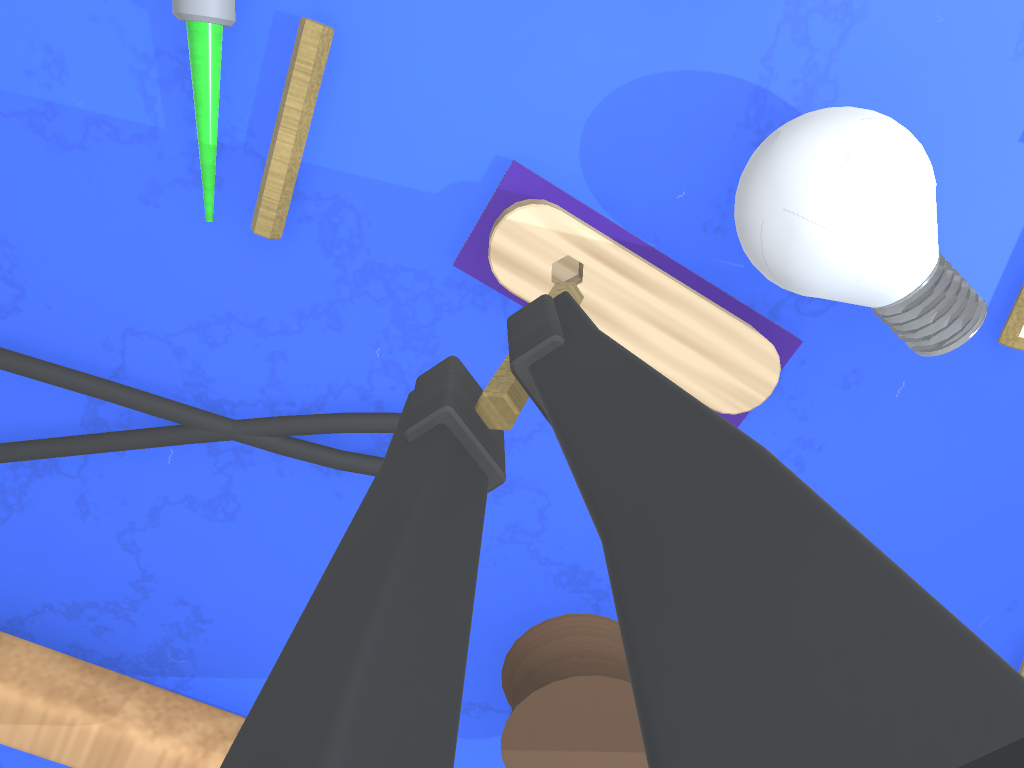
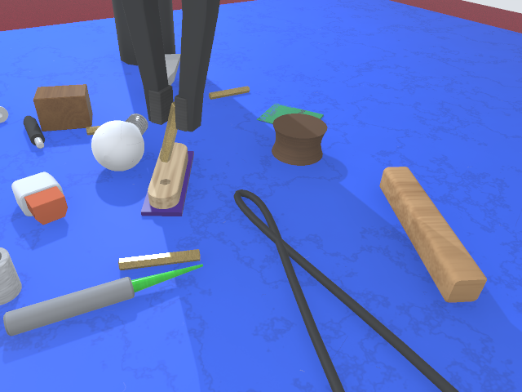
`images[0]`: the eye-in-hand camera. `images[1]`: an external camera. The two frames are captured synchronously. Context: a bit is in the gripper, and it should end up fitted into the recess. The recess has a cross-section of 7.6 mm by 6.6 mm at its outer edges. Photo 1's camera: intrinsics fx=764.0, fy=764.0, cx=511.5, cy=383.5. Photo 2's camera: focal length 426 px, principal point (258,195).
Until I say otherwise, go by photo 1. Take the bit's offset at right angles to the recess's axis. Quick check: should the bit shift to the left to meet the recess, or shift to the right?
It should shift to the right.
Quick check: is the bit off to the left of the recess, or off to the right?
It's off to the left.
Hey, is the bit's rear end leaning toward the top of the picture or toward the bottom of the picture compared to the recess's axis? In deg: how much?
8.1° down
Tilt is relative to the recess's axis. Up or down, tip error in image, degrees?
Up 8.1°
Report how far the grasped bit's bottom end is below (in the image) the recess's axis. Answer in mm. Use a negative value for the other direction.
0.5
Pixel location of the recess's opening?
(567,273)
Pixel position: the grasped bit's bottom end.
(566,296)
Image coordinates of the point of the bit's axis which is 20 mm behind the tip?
(540,339)
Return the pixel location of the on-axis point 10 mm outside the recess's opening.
(571,283)
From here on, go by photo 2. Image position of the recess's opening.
(165,181)
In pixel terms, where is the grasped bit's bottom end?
(164,159)
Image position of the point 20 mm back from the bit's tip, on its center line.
(170,136)
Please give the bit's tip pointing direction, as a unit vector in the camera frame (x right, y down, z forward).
[-0.32, 0.65, 0.69]
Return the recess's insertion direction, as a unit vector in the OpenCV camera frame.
[-0.04, 0.81, 0.59]
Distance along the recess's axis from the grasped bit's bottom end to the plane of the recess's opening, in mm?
18.4 mm
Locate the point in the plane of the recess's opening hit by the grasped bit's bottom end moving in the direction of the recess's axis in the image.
(167,182)
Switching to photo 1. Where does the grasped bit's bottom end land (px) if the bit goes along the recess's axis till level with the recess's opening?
(558,275)
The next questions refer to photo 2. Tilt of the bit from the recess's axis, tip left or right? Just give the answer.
Left
